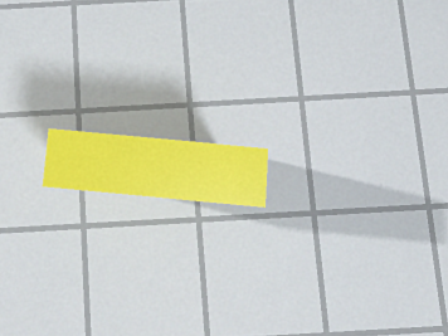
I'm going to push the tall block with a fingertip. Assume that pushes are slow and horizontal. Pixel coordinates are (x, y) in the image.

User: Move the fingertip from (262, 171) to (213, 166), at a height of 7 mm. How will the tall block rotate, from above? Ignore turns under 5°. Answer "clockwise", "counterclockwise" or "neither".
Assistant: neither
